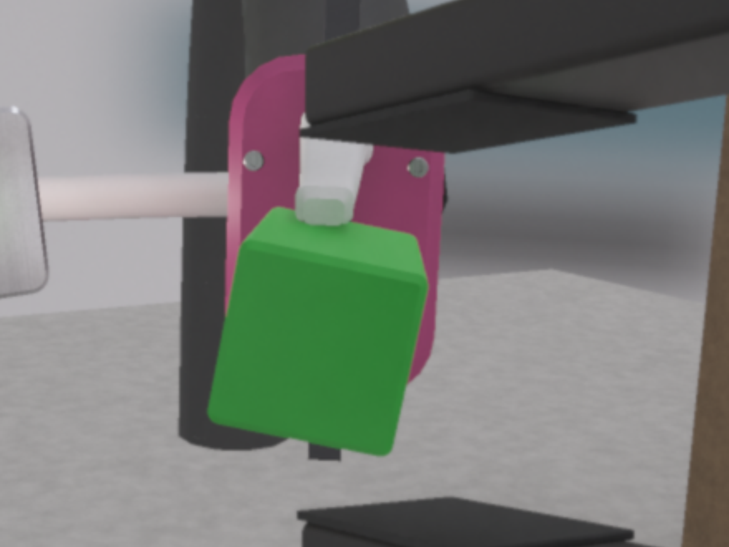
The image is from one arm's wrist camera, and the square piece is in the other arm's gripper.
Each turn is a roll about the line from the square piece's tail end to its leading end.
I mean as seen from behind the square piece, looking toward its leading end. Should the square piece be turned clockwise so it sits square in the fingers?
yes
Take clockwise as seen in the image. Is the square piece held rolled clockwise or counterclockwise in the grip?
clockwise
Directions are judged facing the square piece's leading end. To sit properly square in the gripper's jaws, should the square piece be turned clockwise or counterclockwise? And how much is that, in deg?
counterclockwise, 9°
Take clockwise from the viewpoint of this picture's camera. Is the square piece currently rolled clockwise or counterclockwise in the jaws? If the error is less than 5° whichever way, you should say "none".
clockwise
